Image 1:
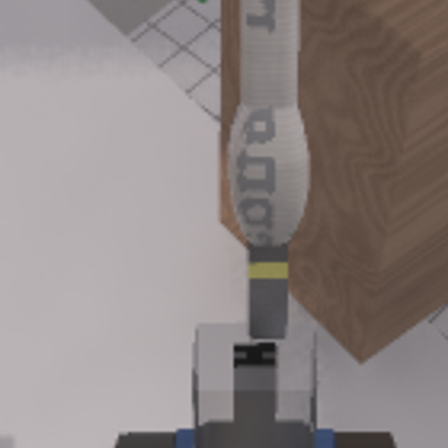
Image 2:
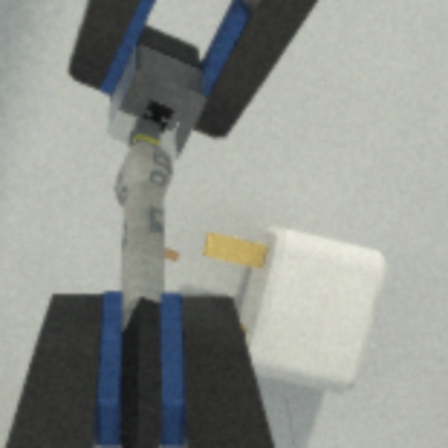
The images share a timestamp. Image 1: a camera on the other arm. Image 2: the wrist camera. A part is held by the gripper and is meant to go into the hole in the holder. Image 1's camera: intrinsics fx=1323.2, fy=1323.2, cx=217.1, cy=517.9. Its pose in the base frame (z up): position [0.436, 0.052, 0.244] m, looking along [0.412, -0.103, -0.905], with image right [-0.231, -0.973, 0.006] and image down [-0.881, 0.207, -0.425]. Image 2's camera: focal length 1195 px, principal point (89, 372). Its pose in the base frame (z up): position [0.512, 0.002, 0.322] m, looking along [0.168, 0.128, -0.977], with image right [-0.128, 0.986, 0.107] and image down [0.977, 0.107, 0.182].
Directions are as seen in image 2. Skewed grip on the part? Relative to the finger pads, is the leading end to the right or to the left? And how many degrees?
0°
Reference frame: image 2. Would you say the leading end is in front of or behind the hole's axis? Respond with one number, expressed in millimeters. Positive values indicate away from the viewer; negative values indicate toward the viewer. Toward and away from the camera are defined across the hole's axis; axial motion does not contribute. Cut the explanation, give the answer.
1.3
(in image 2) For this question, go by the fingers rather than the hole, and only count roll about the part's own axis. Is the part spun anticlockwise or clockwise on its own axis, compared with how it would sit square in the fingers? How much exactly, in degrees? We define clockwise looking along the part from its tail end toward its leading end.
Can't tell exactly from this view: somewhere between 39° clockwise and 8° clockwise. I'd look again from closer, or from another side.
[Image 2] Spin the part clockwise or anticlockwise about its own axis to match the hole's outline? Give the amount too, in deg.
Hard to tell from this view: somewhere between 8° clockwise and 22° anticlockwise. A closer look or another angle would help.
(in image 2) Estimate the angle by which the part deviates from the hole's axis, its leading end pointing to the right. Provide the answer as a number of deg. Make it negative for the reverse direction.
1
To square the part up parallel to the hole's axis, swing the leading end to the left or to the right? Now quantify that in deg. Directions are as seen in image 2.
1° left
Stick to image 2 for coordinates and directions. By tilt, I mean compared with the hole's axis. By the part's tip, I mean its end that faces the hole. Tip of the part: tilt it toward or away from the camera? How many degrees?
Away, 2°
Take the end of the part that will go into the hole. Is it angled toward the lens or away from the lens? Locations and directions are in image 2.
Toward the lens
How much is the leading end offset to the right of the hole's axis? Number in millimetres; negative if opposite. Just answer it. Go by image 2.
-2.0
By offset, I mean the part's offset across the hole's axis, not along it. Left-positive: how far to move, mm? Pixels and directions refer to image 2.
-2.0 mm
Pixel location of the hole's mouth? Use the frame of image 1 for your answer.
(254, 355)
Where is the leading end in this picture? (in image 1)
(266, 331)
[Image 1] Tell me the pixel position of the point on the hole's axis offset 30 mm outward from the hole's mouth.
(254, 53)
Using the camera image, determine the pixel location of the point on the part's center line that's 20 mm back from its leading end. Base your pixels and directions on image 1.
(268, 136)
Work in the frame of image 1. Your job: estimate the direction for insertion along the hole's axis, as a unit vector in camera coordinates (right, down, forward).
[0.02, 0.76, 0.65]
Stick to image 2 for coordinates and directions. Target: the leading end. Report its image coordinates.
(144, 128)
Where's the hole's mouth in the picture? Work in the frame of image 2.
(156, 116)
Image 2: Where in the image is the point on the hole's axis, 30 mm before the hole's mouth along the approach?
(161, 201)
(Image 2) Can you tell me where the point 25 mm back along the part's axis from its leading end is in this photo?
(143, 204)
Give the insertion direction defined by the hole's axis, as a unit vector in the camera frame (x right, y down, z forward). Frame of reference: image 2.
[0.03, -0.56, 0.83]
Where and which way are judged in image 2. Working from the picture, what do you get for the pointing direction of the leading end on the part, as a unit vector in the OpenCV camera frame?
[0.04, -0.58, 0.81]
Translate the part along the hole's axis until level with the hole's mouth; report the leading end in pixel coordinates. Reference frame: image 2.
(144, 125)
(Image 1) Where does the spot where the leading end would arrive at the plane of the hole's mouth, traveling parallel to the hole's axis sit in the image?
(266, 343)
